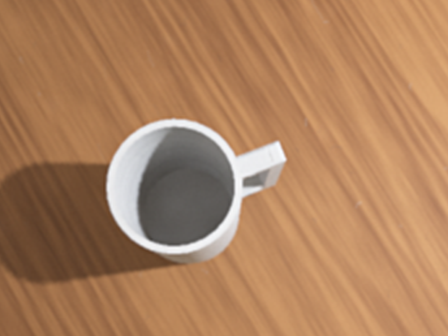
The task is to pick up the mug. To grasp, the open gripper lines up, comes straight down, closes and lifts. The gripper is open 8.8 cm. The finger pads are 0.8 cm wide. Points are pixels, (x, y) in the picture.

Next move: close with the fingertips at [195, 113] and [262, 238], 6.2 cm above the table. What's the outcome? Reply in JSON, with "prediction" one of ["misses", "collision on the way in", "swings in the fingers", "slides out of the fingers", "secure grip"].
{"prediction": "secure grip"}
